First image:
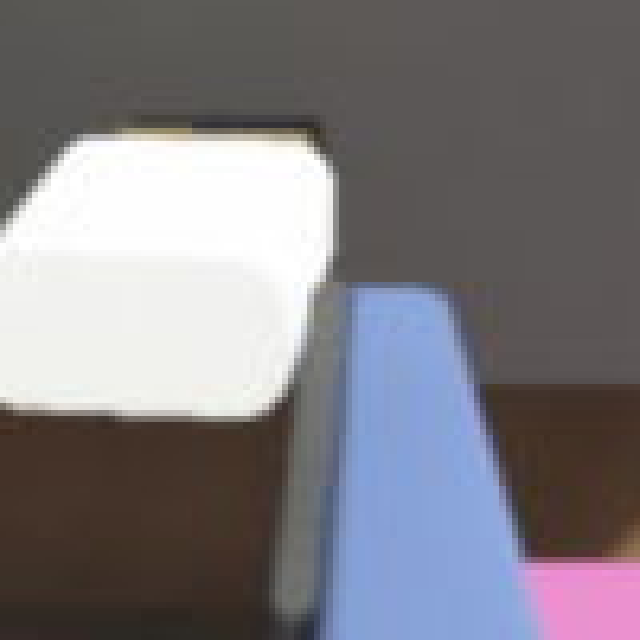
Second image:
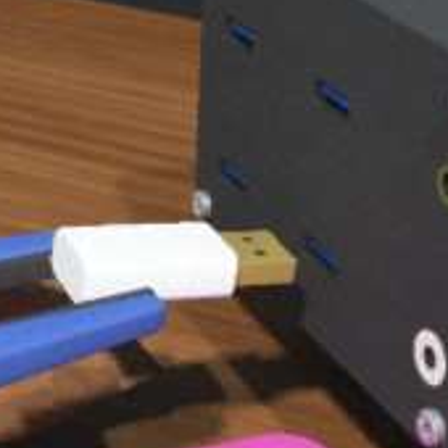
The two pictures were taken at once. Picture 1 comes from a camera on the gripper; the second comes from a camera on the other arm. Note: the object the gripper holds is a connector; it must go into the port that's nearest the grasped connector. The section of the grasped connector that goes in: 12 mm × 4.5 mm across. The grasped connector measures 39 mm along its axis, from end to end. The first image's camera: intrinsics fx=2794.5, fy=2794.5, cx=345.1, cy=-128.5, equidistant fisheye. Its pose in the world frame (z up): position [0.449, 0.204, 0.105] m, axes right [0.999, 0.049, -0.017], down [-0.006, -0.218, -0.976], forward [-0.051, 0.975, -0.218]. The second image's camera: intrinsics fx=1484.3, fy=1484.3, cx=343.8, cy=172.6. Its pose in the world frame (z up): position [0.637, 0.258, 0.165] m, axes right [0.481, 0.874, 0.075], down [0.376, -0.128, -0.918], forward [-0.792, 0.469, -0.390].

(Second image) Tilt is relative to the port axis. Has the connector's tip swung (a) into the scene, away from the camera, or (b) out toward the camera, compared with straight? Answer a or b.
a

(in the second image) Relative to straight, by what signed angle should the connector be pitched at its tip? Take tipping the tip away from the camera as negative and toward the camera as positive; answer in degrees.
+3°

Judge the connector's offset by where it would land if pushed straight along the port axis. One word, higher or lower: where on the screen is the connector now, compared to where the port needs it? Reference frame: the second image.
higher

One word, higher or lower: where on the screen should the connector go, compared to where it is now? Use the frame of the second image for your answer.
lower

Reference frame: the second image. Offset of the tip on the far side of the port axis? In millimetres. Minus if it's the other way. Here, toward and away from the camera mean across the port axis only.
-1.0

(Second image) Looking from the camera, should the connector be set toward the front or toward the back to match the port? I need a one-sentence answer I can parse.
It should be set toward the back.

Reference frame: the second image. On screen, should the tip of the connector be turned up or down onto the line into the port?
up

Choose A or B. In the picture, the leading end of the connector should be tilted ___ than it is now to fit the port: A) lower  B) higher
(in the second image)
B
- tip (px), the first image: [215, 168]
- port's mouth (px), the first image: [226, 155]
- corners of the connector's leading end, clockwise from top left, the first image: [120, 129], [311, 135], [311, 206], [120, 200]
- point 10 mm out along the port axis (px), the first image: [211, 206]
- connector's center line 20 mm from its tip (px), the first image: [175, 243]
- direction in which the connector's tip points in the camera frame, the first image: [0.07, -0.10, 0.99]
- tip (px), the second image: [280, 256]
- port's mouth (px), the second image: [319, 258]
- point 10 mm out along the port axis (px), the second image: [269, 267]
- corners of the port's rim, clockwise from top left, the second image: [304, 231], [337, 260], [335, 286], [302, 256]
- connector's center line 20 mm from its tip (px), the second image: [174, 261]
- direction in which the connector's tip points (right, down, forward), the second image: [0.87, -0.02, 0.50]
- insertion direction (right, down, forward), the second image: [0.87, -0.13, 0.47]
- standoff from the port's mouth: 7.9 mm
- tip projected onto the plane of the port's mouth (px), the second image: [320, 249]
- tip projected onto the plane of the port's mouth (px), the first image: [226, 129]
